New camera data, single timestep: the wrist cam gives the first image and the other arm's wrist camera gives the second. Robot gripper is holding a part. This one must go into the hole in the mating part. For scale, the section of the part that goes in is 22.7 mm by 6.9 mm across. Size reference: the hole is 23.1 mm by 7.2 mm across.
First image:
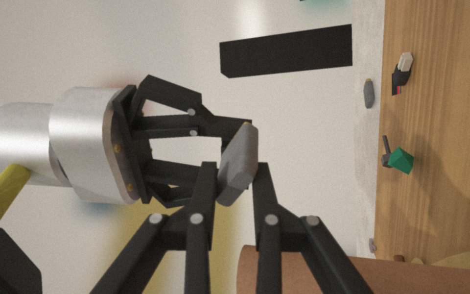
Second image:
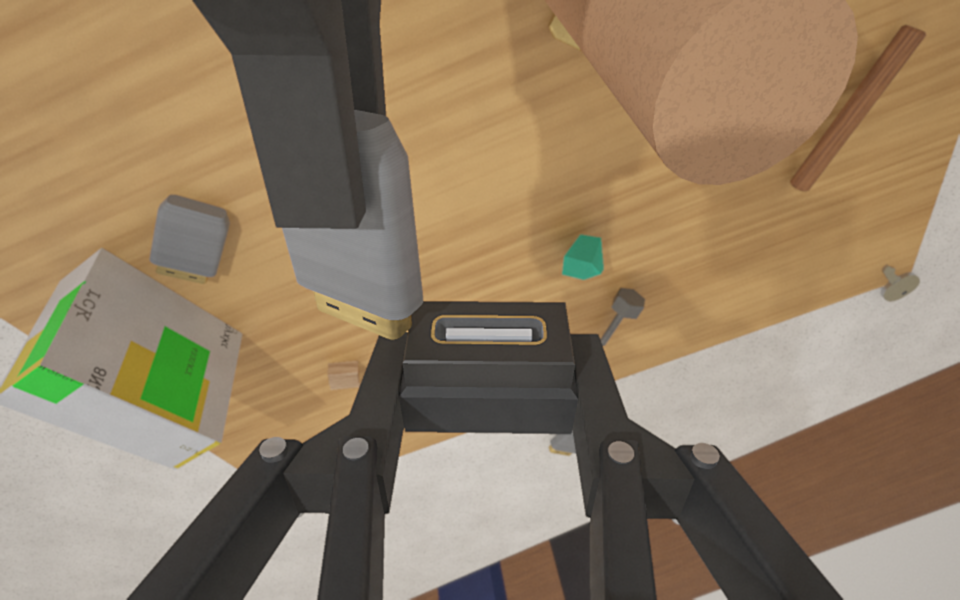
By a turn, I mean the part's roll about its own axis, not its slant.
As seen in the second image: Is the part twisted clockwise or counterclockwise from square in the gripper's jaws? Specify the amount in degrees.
clockwise, 29.3°

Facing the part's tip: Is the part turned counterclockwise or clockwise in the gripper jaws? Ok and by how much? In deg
counterclockwise, 29.3°

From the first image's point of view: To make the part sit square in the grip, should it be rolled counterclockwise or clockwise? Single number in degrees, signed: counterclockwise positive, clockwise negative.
29.3
